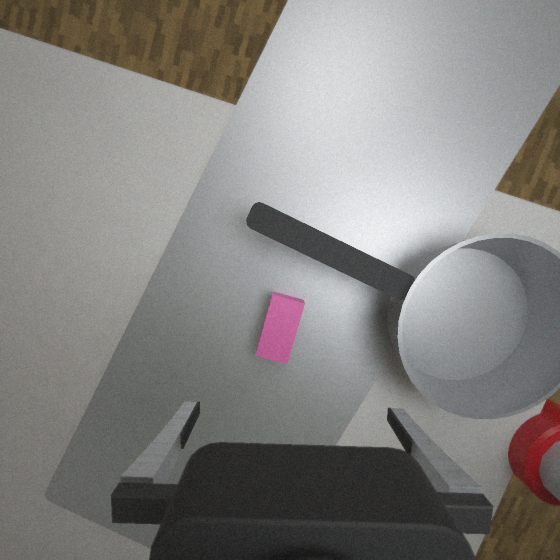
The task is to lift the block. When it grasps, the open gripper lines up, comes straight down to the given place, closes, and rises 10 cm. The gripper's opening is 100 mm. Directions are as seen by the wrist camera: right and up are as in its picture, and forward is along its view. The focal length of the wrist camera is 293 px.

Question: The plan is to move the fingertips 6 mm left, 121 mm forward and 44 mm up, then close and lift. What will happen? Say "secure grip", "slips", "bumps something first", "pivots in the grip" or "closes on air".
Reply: secure grip
